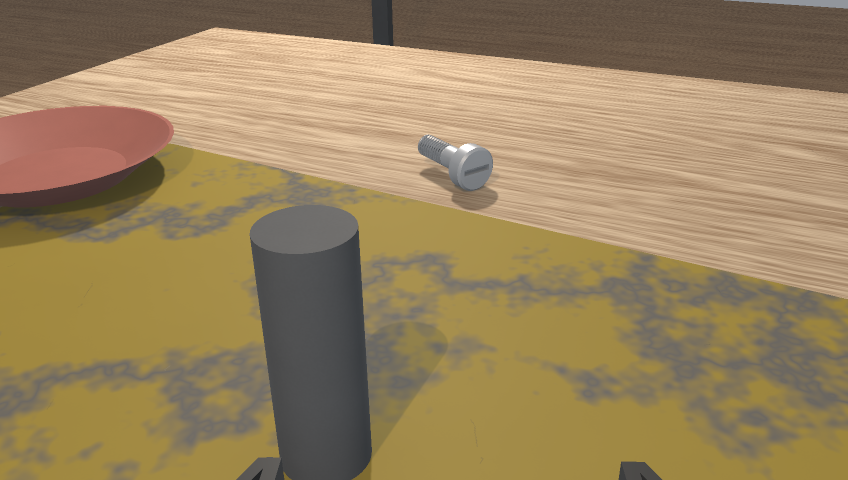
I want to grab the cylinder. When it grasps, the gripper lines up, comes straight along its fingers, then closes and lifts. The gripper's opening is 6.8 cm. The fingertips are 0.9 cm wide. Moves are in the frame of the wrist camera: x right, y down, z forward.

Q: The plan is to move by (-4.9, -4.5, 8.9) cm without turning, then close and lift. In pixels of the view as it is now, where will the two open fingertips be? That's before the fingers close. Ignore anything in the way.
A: (179, 247) and (391, 248)

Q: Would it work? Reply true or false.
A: false

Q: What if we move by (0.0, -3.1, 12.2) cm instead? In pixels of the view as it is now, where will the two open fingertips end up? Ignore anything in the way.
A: (344, 286) and (533, 287)
